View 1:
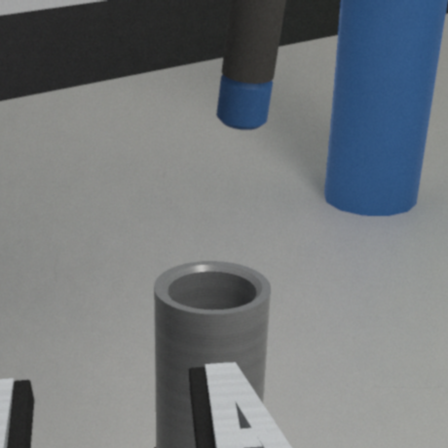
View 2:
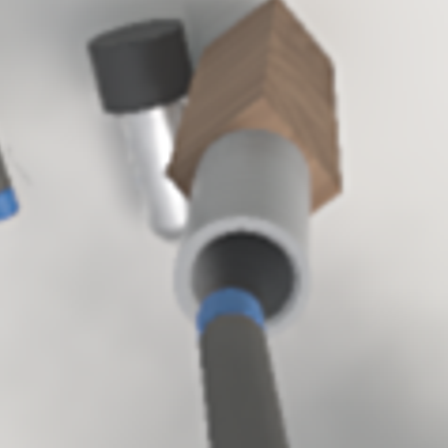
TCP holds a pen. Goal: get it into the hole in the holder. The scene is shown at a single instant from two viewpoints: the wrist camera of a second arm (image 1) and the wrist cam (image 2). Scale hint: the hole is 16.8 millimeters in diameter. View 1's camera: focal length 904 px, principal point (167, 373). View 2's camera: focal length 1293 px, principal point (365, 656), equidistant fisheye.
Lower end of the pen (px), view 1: (241, 122)
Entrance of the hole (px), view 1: (212, 286)
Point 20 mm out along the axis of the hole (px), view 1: (214, 184)
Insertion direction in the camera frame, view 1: [0.00, 0.84, 0.54]
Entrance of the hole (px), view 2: (241, 281)
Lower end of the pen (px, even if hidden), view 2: (228, 316)
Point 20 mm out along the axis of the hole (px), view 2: (235, 336)
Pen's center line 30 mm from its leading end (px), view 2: (245, 425)
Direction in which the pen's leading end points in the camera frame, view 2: [-0.15, -0.64, 0.75]
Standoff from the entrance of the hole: 29.3 mm
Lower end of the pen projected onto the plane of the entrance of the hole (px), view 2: (238, 237)
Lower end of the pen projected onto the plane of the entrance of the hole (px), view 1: (235, 272)

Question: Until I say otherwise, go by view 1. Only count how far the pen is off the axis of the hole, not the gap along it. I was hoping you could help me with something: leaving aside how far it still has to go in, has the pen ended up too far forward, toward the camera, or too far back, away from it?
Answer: back

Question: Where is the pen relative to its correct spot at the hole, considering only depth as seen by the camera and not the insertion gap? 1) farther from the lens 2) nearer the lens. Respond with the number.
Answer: 1

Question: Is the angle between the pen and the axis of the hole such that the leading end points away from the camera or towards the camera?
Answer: Away

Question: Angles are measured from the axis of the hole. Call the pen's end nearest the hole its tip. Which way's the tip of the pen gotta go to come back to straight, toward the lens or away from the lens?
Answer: Toward

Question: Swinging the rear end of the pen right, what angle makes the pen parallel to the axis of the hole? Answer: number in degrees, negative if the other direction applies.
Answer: -5.3

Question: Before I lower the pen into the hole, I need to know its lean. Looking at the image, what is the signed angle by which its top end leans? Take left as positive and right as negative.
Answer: -5.3°

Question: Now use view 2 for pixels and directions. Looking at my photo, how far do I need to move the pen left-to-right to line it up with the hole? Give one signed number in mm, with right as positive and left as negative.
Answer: +1.4 mm

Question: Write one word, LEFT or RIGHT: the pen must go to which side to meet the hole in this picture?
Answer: RIGHT
